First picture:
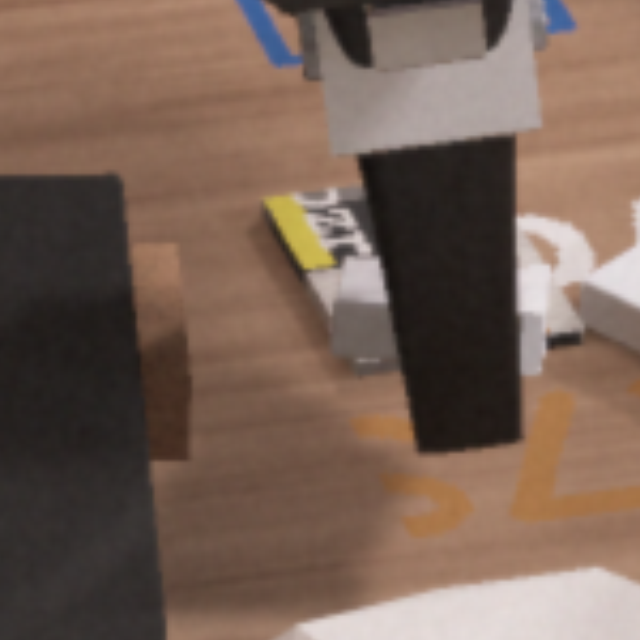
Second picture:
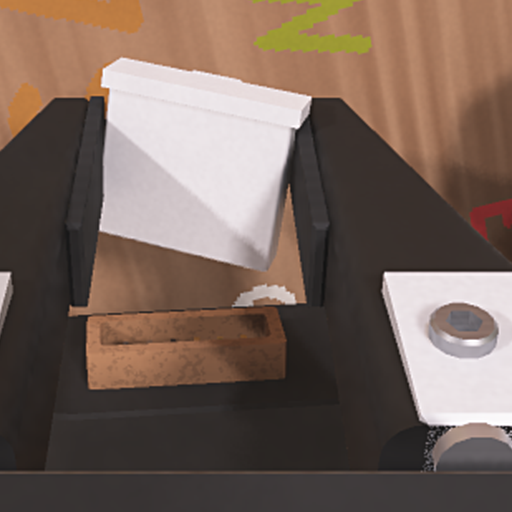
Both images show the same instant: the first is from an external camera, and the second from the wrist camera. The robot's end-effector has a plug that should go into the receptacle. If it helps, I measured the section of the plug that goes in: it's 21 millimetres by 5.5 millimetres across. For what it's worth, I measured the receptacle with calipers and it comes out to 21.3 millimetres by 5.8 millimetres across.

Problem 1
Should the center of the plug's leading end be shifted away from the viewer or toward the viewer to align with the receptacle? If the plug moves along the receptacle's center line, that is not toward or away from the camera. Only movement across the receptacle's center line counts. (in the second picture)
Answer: Away

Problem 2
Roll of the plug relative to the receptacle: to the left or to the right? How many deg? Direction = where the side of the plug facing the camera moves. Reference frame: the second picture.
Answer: 21° left

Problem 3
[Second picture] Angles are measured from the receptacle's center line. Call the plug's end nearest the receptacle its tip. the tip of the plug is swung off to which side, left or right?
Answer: left

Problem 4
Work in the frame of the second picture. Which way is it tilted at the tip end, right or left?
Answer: left

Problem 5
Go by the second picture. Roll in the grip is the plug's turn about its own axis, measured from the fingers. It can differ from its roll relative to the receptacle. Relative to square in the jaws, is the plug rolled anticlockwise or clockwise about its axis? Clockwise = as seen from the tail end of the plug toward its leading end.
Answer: Clockwise

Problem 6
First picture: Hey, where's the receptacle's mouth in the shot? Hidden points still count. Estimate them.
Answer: [182, 350]

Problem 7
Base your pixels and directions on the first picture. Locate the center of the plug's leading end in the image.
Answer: [336, 305]

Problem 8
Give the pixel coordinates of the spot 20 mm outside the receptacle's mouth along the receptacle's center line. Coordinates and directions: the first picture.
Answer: [392, 348]

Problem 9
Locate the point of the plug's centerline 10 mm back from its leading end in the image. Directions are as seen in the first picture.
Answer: [442, 312]

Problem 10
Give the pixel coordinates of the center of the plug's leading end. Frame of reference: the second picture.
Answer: [185, 243]

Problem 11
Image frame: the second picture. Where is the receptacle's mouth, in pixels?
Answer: [184, 329]

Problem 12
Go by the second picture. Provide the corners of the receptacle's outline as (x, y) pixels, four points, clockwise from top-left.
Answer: [100, 322], [265, 313], [271, 336], [100, 346]

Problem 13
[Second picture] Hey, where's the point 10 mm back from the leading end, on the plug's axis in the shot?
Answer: [196, 164]

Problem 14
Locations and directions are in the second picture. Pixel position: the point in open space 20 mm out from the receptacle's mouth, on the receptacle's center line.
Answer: [181, 183]

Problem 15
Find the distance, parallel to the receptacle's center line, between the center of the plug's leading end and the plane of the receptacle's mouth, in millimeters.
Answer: 14.5 mm

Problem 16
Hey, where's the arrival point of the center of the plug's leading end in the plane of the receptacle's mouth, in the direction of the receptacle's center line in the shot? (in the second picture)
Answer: [187, 349]

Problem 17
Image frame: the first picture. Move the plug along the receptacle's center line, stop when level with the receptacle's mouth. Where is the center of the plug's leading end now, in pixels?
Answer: [184, 307]
